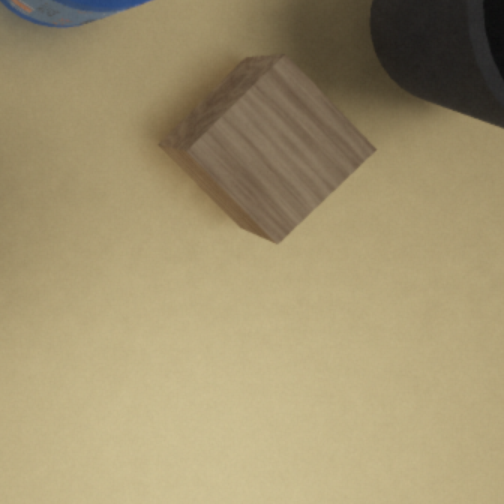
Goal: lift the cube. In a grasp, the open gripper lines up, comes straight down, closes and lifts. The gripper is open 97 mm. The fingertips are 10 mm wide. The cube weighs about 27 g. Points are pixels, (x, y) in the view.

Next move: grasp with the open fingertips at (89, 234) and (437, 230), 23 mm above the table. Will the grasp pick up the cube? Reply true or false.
false
